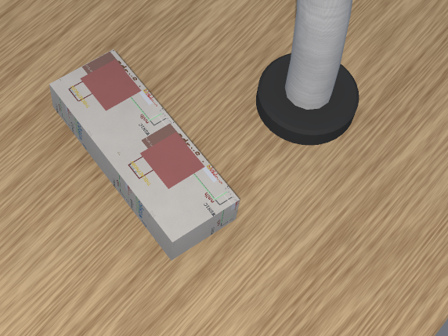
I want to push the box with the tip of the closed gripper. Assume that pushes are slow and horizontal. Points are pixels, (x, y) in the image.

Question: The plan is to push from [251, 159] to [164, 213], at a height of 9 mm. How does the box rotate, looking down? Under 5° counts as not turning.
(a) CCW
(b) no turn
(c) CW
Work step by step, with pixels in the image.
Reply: In the image, it goes mostly left.
The center of mass is at [141, 150]. Projected to the push's height, it's at [141, 155].
The push's line passes below the center of mass.
Pushing left, below the center of mass, turns it clockwise.
Answer: c
